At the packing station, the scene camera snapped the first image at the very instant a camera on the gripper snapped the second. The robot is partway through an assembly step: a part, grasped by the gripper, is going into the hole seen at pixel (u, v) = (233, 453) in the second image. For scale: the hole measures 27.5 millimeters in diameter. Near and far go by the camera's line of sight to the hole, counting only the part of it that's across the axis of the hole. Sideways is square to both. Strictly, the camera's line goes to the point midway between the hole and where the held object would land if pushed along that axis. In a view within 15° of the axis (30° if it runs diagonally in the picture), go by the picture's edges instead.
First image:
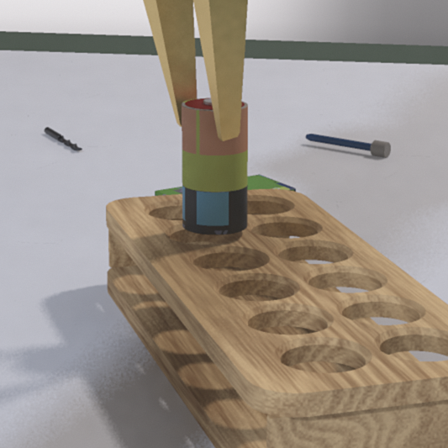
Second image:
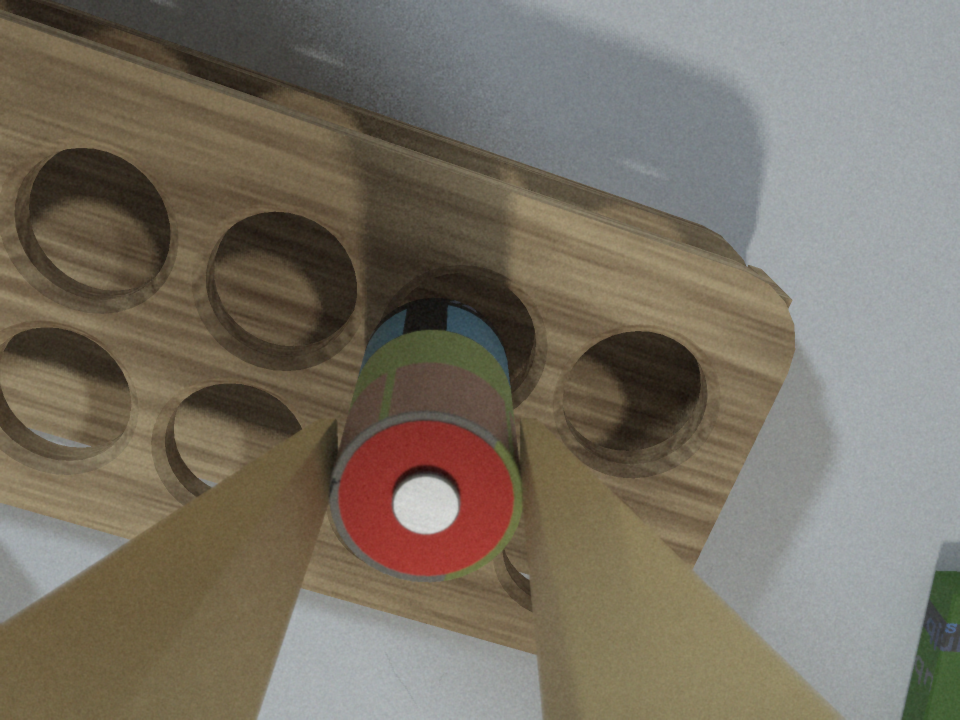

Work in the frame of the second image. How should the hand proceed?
Move the part 29.8 mm left and 32.0 mm away from the camera. Then slide it straight in.
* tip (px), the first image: [214, 226]
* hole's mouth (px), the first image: [313, 251]
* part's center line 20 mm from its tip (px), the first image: [214, 178]
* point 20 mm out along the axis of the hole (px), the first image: [314, 202]
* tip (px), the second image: [435, 365]
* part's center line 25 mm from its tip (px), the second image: [431, 422]
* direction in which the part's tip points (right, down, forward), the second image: [-0.02, -0.36, 0.93]
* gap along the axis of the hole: 3.5 mm
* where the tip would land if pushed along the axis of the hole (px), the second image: [436, 358]
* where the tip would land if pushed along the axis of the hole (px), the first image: [214, 234]
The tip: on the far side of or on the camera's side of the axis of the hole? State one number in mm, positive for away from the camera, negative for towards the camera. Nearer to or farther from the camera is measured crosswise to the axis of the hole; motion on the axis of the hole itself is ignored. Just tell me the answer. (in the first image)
19.3
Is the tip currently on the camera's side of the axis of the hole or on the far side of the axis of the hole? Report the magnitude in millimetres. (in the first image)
19.3 mm to the far side
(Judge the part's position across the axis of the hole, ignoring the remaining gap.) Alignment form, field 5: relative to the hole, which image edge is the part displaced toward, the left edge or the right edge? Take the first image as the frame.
Left edge
